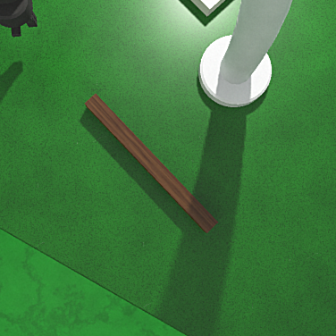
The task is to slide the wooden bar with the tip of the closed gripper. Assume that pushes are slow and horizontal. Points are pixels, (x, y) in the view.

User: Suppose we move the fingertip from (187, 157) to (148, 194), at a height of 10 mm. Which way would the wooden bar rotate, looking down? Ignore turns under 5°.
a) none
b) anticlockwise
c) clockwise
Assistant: c
